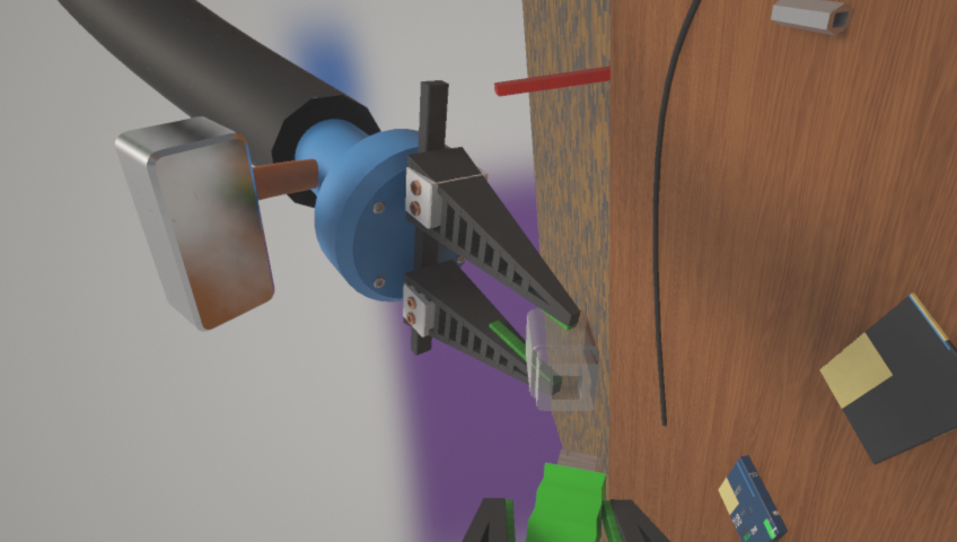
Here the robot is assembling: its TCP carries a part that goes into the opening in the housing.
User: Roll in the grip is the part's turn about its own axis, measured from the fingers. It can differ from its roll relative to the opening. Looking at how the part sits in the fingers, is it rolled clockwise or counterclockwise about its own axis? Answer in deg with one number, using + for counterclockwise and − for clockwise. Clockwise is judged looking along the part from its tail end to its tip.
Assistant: +6
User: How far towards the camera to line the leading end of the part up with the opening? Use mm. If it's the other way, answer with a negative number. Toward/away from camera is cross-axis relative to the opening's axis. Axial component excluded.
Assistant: -2.0
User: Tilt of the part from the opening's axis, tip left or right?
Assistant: Right
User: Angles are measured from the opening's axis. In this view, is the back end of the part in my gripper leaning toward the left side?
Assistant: Yes
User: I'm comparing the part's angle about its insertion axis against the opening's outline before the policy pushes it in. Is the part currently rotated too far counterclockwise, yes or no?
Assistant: Yes.
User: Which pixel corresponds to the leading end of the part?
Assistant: (579, 464)
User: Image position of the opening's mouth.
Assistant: (567, 387)
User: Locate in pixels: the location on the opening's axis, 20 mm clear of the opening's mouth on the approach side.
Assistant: (578, 439)
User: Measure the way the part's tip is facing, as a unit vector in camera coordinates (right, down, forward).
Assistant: [0.33, -0.44, 0.84]
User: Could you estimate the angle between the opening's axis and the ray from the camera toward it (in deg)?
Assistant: 38°
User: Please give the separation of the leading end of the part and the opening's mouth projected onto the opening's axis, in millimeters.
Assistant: 29.5 mm
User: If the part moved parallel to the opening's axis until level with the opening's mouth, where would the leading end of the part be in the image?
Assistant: (562, 382)
